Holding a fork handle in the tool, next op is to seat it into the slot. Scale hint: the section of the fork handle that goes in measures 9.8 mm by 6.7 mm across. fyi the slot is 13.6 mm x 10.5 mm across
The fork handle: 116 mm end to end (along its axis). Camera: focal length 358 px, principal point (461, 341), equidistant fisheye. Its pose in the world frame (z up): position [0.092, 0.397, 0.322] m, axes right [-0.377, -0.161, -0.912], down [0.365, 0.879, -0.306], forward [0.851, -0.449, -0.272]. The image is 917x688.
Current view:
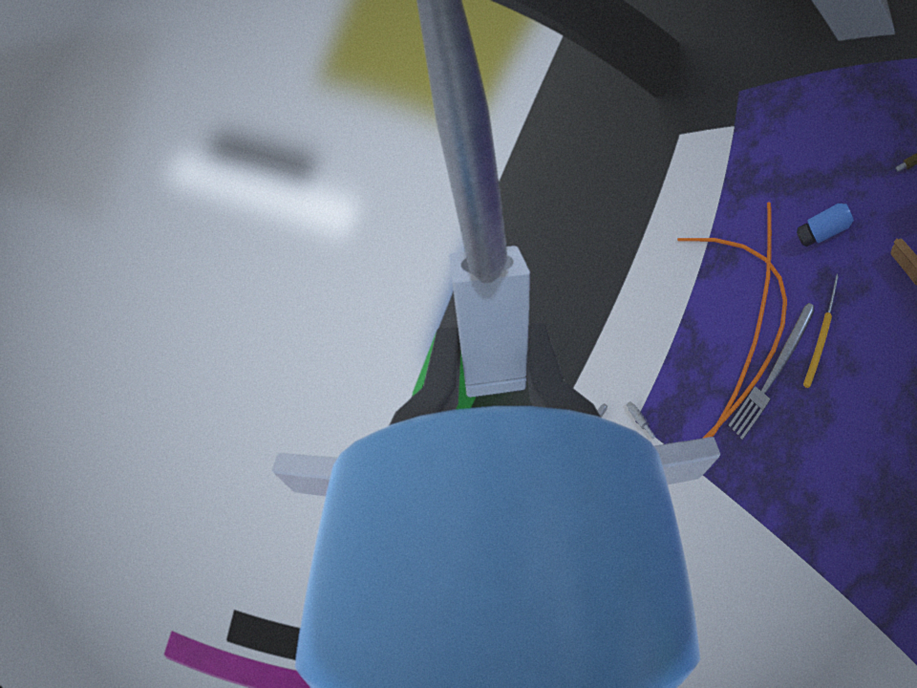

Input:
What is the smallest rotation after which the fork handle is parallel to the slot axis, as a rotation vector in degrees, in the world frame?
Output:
[7, -2, 11]
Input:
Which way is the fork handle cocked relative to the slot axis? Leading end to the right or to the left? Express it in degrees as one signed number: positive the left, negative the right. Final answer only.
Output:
-4
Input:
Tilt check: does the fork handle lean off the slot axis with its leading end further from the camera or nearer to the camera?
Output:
further
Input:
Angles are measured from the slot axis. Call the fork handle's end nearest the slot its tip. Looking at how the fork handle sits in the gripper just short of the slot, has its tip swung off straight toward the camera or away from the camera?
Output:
Its tip has swung 12° away from the camera.
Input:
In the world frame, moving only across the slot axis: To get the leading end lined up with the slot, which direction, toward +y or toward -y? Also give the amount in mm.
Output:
-y, 7 mm
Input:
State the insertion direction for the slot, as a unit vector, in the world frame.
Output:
[0.80, 0.35, -0.49]
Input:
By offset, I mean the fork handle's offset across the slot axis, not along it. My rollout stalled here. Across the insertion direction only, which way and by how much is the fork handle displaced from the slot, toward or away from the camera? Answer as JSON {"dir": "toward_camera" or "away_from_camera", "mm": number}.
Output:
{"dir": "toward_camera", "mm": 8}
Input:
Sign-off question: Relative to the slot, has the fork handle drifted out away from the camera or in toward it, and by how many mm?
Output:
In toward the camera, 8 mm
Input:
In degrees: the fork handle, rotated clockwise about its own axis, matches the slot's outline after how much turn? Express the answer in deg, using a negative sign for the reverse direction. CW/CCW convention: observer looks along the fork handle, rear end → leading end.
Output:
36
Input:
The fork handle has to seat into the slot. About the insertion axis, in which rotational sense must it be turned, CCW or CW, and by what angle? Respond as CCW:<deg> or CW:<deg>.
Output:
CW:36
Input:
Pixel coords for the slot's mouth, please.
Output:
(487, 262)
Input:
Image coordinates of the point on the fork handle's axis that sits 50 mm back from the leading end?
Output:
(450, 54)
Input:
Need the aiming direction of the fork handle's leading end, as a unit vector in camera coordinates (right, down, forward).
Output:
[0.17, 0.58, 0.80]
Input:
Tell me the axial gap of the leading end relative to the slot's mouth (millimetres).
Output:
1 mm
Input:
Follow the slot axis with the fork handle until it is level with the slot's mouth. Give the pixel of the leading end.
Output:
(490, 279)
